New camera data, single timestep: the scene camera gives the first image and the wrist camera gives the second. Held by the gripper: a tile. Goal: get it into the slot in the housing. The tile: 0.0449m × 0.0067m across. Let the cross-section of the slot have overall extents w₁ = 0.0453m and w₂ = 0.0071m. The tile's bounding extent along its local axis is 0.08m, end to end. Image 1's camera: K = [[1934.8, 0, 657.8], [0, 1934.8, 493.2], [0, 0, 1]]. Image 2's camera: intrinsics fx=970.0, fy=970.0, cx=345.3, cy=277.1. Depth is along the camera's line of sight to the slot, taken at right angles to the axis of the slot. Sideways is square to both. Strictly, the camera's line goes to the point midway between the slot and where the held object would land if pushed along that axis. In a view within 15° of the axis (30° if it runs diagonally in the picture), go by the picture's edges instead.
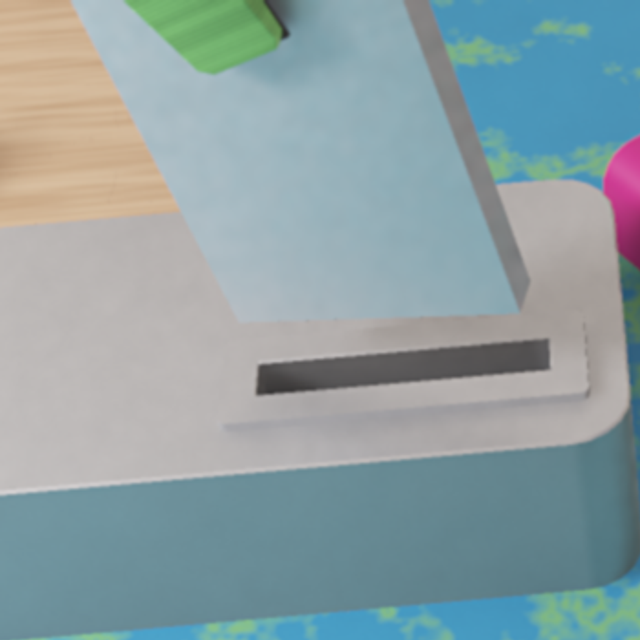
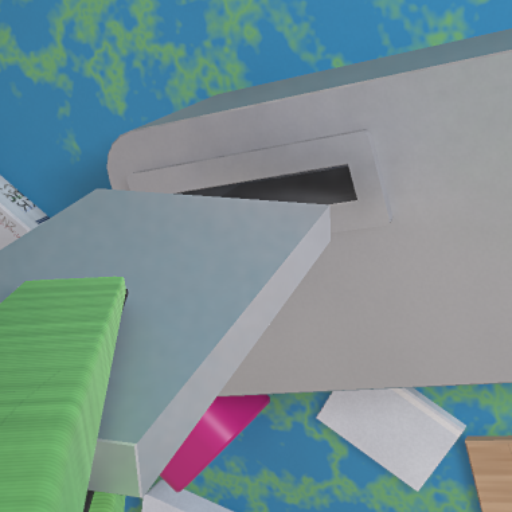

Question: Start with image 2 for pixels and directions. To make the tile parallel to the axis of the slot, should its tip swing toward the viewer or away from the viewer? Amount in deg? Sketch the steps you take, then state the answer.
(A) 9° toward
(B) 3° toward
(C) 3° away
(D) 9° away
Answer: Tip at [211, 213]
30 mm back along its center line: [142, 275]
If it were straight, that would be at [113, 274]
The difference has a component of 21.6 px toward the viewer
At about 4.75 px/mm, that's 21.6 / 4.75 = 4.5 mm
Its tail end leans asin(4.5 / 30) = 9° that way, so its tip points away from the viewer
Answer: A
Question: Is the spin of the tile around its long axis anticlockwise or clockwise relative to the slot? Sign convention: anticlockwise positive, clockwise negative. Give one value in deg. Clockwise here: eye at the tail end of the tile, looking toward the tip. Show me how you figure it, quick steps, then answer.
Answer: Across its tip, its midline runs from [210, 196] to [212, 231]
Matched to the slot, that would run from [206, 196] to [217, 230]
So it's rolled about 15° clockwise
Answer: -15
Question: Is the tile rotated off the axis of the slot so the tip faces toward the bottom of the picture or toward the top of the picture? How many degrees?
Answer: 5° up
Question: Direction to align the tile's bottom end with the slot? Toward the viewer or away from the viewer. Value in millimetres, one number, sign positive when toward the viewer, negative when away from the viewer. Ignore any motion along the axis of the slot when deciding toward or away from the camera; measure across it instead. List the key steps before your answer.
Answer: Image 2: tip at [211, 213], slot at [250, 198]
Image 1: tip at [383, 303], slot at [403, 365]
Let g be the gap along the axis, d the offset away from image 2's camera, and s the offset downward in image 2
s ≈ -1.5 mm
In image 2 it looks 7.4 mm out along the axis: 0.57 g + 0.82 d + 0.01 s = 7.4
In image 1 it looks -1.1 mm across the axis (right is positive): 0.98 d - 0.17 s = -1.1
Solving: g = 15.0 mm, d = -1.4 mm
Answer: -1.4
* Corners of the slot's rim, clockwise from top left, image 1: [258, 362], [549, 337], [550, 369], [255, 395]
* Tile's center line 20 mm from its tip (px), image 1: [337, 199]
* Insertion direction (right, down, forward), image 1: [0.05, 0.66, 0.75]
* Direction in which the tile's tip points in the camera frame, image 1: [0.22, 0.66, 0.72]
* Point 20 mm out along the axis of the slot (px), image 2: [196, 232]
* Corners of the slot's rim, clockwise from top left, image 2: [154, 197], [347, 164], [356, 200], [164, 229]
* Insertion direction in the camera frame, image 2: [0.40, -0.37, 0.84]
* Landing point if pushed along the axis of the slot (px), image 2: [251, 189]
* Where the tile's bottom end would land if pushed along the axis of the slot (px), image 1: [398, 374]
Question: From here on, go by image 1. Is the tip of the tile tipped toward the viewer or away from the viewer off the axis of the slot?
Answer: Toward
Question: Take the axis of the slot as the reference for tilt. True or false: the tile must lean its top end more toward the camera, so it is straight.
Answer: True
